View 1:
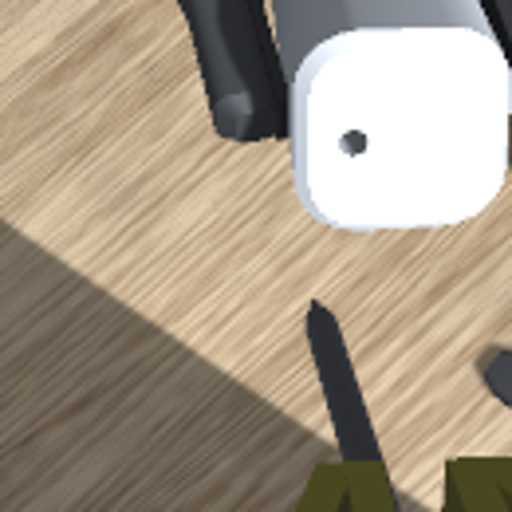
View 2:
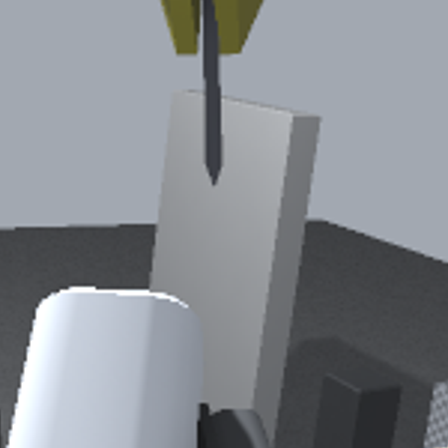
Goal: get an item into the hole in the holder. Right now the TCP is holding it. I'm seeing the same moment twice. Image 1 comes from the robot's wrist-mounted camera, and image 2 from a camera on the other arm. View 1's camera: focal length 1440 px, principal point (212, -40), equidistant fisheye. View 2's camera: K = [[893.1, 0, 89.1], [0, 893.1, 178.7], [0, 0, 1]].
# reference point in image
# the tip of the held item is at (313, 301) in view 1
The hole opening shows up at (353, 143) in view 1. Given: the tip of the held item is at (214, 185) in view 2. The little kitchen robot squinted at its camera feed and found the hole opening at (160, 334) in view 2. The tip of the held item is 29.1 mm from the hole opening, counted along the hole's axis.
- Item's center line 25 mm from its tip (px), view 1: (361, 454)
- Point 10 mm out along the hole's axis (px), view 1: (362, 190)
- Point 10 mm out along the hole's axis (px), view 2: (166, 277)
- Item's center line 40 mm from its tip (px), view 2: (210, 11)
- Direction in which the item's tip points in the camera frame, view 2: [-0.06, 0.82, -0.56]
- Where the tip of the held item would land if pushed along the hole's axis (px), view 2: (203, 337)
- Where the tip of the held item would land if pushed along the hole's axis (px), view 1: (294, 147)

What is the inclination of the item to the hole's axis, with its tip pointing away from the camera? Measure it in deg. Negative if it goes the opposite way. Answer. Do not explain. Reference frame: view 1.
6

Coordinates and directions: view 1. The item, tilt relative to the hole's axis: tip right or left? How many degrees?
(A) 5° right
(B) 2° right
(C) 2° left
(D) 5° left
D

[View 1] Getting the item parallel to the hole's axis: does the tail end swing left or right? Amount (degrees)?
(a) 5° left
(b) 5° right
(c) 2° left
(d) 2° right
a
